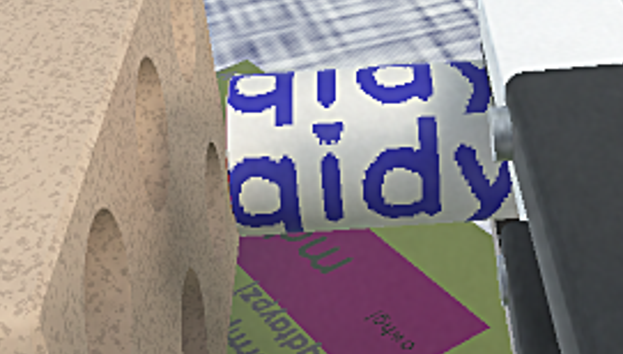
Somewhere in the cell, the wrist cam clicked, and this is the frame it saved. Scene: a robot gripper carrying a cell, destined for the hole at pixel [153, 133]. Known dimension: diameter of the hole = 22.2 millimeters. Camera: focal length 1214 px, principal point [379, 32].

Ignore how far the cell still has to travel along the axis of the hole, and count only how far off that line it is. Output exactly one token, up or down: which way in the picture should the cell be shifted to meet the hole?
up
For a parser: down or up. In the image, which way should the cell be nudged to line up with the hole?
up
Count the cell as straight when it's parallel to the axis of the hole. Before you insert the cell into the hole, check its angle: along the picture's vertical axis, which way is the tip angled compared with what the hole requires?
Up
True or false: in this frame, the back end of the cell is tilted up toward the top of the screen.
False
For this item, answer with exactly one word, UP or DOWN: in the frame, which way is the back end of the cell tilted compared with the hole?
DOWN
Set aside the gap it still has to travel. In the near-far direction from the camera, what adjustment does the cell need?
Move it farther from the camera.
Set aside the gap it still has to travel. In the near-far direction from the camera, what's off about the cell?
It's too near the camera.
